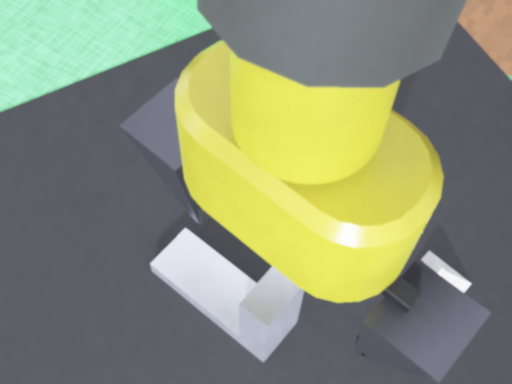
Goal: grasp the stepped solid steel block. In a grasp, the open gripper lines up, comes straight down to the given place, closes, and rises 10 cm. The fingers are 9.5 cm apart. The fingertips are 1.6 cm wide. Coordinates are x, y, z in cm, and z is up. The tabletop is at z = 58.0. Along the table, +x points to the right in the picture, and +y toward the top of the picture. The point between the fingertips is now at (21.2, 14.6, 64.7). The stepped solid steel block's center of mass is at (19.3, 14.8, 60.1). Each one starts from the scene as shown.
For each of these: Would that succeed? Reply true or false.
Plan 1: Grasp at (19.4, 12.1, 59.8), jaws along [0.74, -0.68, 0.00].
true
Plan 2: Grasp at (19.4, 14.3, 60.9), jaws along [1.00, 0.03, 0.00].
true
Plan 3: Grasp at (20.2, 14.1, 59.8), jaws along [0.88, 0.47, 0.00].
true
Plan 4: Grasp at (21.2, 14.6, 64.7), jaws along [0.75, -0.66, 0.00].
false
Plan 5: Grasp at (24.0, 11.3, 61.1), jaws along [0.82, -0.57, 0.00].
false
